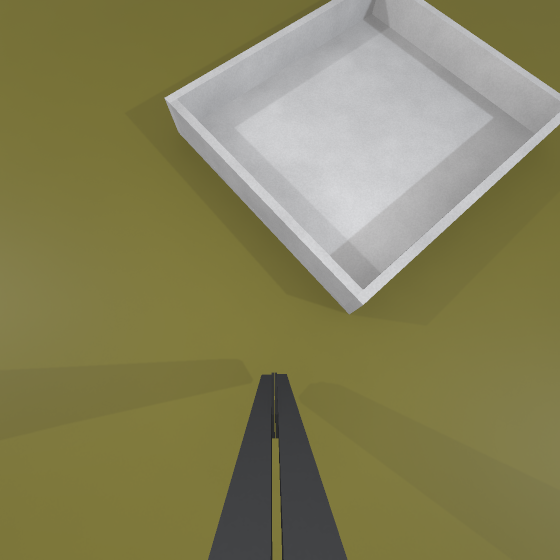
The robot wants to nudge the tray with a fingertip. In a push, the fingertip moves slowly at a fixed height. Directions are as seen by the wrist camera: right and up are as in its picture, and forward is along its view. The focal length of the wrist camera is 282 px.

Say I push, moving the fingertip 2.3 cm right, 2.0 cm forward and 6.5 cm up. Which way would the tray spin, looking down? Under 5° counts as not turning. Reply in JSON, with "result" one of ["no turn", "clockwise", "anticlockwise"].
{"result": "no turn"}
